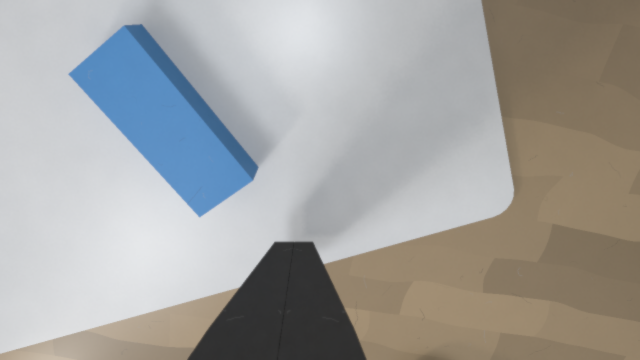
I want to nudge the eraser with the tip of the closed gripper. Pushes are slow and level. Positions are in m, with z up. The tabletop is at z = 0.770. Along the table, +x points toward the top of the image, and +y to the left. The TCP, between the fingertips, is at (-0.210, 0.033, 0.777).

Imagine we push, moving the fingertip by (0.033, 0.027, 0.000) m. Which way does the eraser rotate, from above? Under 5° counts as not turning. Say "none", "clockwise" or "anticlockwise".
none

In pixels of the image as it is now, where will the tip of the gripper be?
(213, 170)
